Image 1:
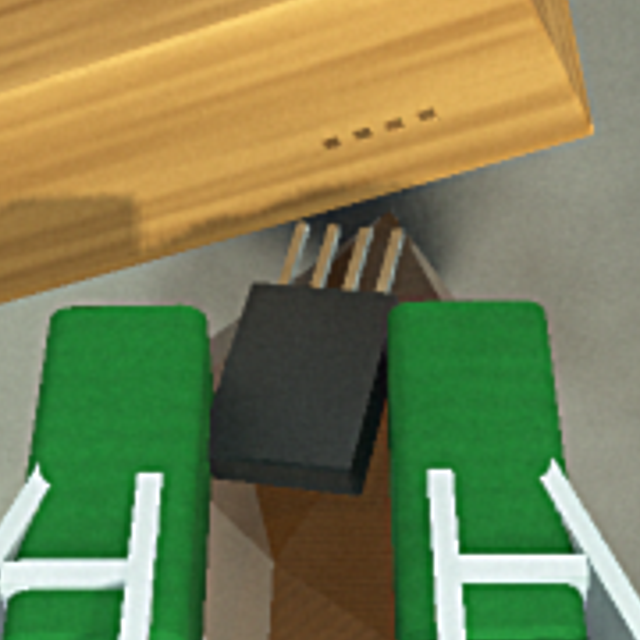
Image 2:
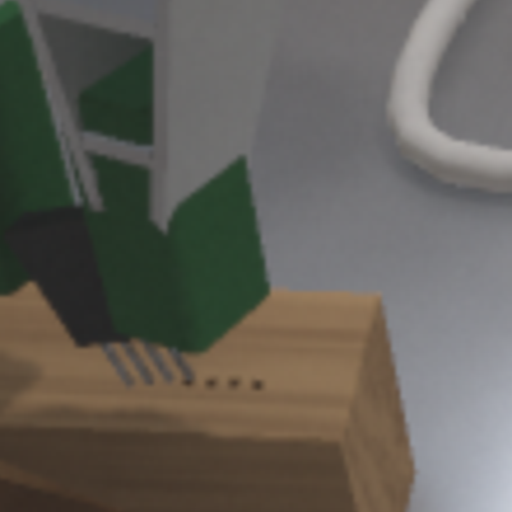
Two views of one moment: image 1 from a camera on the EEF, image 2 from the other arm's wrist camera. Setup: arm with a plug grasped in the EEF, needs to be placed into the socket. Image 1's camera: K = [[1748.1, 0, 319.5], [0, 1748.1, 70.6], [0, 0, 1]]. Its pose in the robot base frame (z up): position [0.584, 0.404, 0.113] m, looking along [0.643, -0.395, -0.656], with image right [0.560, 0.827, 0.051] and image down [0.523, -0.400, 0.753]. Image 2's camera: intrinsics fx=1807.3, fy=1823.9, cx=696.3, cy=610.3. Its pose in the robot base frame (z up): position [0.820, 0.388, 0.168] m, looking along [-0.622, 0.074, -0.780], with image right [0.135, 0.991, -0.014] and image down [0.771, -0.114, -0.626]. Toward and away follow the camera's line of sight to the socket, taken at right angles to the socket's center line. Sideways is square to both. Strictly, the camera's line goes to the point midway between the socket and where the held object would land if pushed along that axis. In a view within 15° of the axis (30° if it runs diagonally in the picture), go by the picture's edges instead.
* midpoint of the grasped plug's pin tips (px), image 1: (350, 228)
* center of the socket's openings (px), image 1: (378, 130)
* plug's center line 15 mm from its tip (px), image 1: (299, 400)
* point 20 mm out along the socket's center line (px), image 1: (400, 361)
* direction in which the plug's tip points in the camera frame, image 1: [0.25, -0.75, 0.61]
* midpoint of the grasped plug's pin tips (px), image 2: (161, 381)
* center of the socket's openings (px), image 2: (222, 382)
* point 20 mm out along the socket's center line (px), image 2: (178, 236)
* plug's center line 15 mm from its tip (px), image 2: (86, 265)
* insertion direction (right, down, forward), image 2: [0.01, 0.63, 0.78]
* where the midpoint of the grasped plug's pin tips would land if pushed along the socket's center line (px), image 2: (171, 412)
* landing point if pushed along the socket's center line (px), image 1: (346, 181)

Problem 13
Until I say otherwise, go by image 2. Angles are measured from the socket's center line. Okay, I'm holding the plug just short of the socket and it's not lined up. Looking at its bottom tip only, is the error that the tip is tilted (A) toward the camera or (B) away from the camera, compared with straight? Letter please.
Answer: A

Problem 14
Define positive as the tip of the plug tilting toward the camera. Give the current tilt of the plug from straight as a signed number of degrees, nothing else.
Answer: 12

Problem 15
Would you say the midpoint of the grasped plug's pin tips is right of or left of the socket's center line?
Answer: left

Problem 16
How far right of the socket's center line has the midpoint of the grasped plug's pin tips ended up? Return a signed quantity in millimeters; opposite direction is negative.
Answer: -6

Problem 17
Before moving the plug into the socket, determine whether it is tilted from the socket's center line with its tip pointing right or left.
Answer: right

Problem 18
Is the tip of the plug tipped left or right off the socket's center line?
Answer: right

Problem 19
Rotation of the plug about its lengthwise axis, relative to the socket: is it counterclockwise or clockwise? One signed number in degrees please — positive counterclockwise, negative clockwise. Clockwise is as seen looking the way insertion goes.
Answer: -8

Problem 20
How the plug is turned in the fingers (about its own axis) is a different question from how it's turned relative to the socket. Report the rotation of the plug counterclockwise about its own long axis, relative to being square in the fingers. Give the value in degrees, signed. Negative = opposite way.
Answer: 13

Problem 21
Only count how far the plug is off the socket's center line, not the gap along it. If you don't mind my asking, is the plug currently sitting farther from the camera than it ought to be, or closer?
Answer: closer

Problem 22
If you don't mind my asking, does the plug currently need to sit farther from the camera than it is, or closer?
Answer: farther
